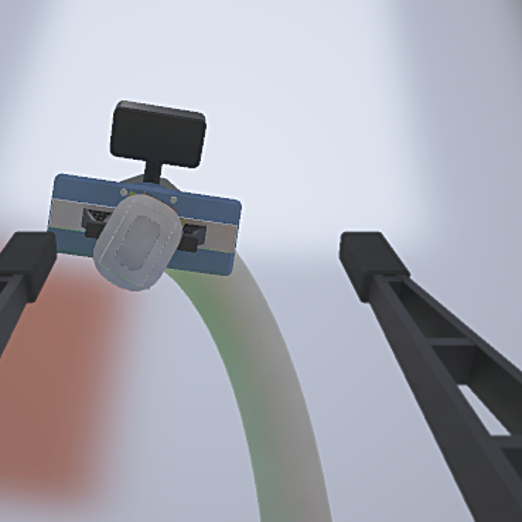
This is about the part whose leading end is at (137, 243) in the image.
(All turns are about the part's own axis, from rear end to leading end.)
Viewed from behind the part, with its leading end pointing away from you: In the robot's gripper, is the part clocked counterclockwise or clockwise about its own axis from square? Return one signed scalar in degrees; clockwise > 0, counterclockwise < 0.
-21
